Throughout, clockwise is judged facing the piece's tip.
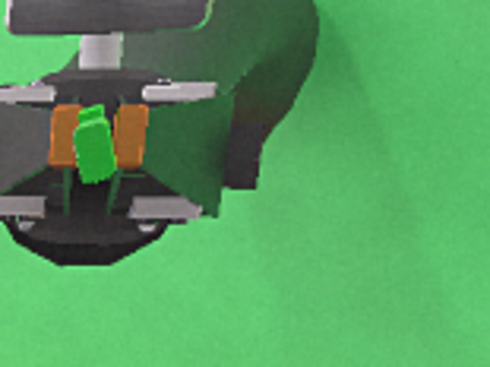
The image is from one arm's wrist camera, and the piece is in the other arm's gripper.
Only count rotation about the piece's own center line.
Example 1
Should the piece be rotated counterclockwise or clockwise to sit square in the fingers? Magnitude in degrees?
Clockwise, 16°
